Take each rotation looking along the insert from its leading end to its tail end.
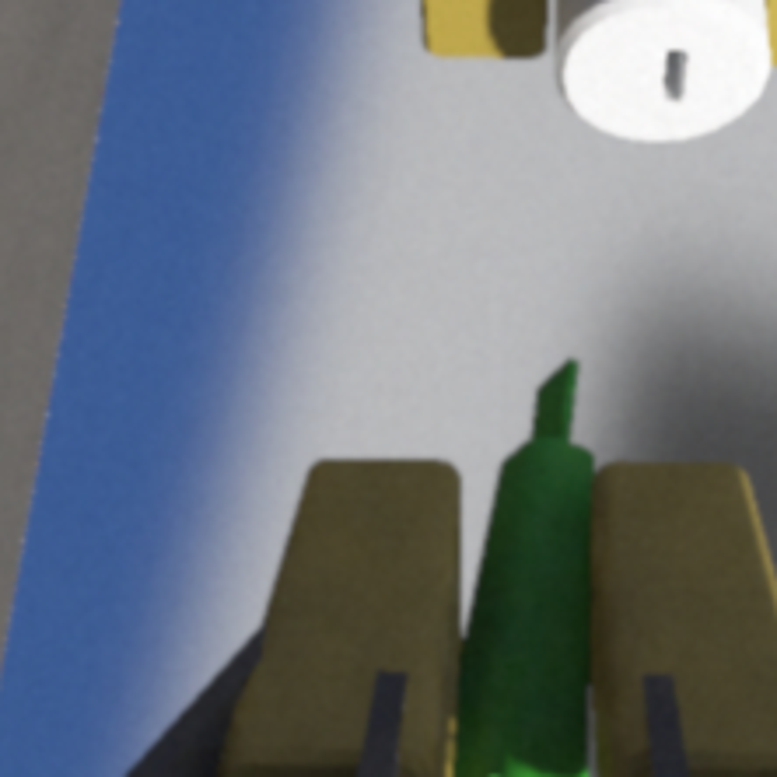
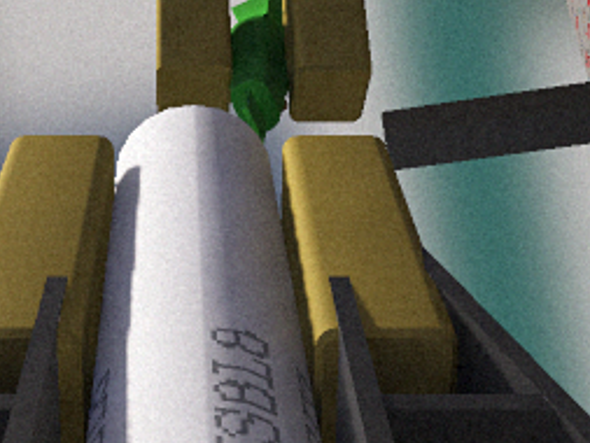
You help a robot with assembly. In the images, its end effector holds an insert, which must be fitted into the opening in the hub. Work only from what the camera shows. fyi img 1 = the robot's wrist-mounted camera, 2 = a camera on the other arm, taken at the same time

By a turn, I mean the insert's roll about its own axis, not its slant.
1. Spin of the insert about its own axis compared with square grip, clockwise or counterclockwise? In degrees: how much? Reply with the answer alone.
Counterclockwise, 26°
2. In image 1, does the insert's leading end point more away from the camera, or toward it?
Away
